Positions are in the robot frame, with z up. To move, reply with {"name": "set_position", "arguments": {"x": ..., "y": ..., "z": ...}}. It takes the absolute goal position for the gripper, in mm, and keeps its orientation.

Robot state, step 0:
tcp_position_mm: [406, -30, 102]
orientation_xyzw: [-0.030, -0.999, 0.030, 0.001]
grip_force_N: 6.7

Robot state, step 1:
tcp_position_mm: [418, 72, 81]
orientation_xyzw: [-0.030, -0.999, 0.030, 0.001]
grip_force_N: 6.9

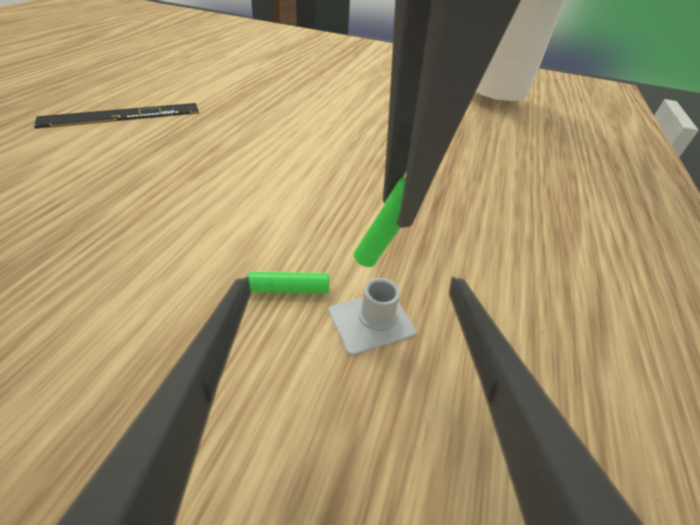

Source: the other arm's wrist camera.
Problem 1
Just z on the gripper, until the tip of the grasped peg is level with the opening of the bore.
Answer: {"name": "set_position", "arguments": {"x": 418, "y": 72, "z": 57}}
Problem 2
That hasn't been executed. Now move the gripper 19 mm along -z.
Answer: {"name": "set_position", "arguments": {"x": 418, "y": 72, "z": 62}}
